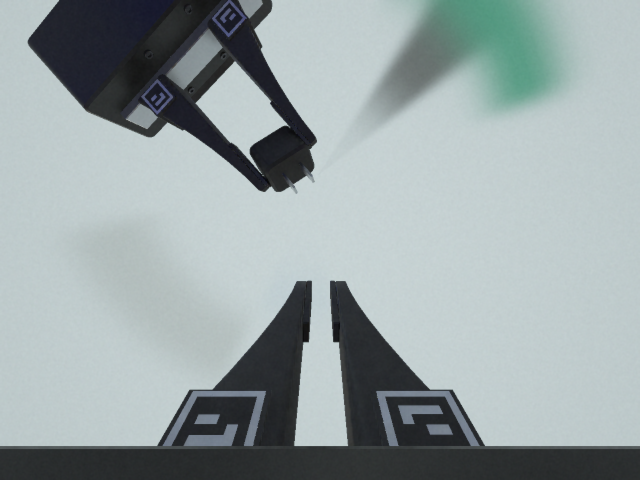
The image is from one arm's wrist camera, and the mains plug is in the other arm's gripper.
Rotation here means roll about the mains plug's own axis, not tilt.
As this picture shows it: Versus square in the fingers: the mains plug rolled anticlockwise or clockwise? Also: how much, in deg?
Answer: Clockwise, 14.9°
